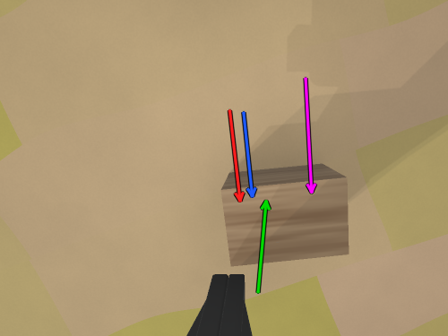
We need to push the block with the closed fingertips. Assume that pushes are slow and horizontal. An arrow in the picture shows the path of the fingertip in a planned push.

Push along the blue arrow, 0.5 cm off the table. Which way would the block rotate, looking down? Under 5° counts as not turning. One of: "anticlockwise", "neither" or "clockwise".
anticlockwise
